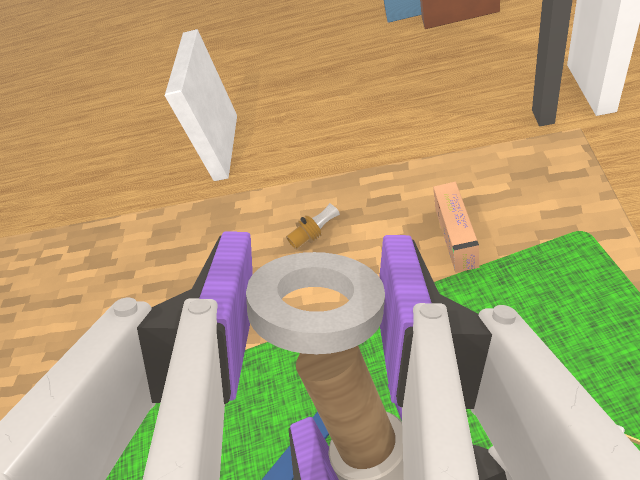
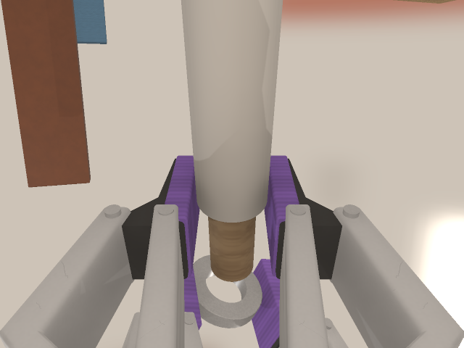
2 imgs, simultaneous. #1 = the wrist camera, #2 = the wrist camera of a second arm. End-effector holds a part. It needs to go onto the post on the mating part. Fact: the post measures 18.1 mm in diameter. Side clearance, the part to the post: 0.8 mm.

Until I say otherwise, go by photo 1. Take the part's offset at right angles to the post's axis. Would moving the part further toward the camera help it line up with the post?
Yes
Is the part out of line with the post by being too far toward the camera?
No
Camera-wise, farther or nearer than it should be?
Farther
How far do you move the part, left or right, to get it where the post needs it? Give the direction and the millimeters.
2.5 mm left
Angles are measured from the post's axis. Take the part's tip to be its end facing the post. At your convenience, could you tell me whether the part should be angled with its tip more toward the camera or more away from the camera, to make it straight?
Toward
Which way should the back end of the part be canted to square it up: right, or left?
It should be canted left.
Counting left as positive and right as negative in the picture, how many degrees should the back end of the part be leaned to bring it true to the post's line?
20.1°
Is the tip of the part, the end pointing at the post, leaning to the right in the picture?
No
